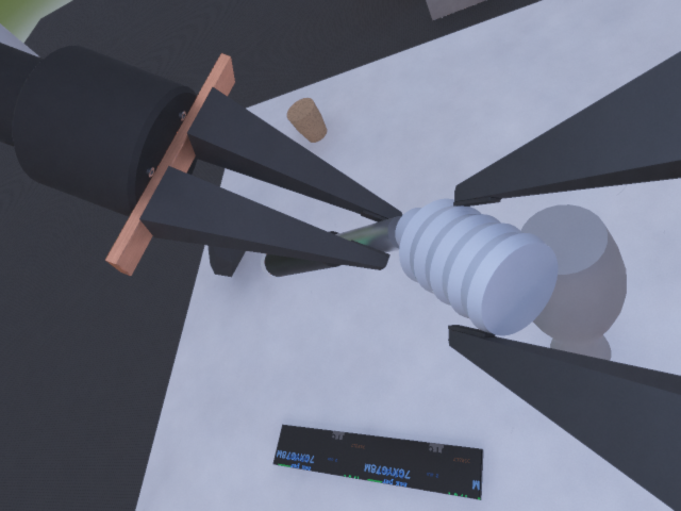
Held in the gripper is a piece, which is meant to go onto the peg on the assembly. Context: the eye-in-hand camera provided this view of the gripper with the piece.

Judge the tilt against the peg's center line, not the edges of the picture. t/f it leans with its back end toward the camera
true
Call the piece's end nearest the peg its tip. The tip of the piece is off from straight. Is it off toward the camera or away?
away
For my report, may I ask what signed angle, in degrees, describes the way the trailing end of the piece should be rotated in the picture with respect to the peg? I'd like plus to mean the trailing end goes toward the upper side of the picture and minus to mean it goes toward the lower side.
+27°
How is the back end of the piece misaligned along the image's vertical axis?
Tilted down
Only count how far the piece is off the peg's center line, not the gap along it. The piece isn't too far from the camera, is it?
No, it isn't.
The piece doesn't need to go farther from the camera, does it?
Yes, it does.
